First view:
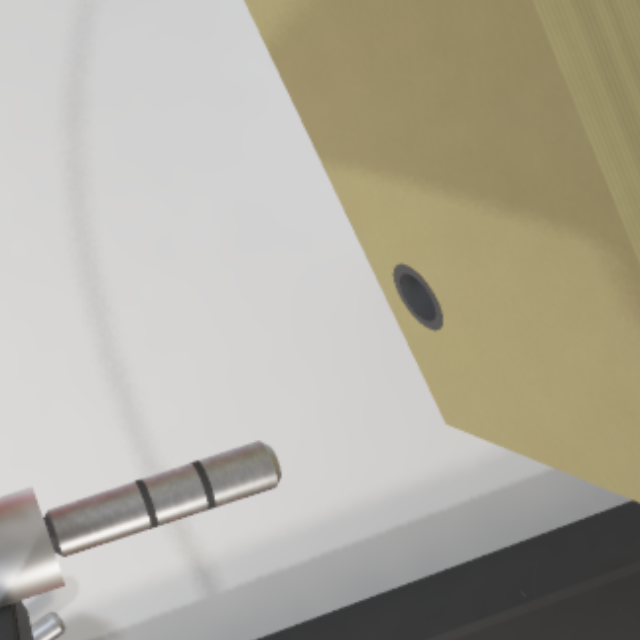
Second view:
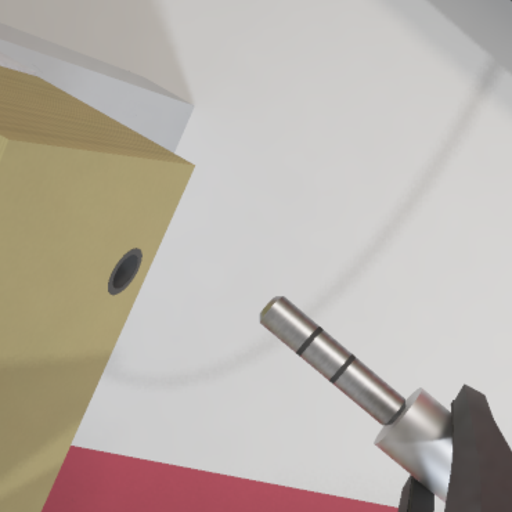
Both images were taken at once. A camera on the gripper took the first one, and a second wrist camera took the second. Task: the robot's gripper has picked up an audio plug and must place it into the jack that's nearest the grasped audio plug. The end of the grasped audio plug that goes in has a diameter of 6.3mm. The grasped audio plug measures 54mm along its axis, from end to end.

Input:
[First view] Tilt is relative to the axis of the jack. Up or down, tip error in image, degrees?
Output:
Down 11.7°
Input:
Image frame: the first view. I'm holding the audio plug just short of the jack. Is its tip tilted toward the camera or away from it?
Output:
Away from the camera.
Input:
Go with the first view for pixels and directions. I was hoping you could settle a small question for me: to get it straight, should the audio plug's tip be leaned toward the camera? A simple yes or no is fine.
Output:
Yes
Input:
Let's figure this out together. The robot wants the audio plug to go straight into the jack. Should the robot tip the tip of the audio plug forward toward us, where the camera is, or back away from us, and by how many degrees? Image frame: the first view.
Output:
Forward toward us, 3.4 degrees.
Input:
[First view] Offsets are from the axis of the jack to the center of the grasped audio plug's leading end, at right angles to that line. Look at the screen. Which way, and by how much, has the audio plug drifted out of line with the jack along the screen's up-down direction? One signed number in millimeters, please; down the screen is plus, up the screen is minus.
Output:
+9 mm
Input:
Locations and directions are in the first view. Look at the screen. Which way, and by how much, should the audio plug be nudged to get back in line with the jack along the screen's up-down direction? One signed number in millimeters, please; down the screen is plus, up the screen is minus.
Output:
-9 mm
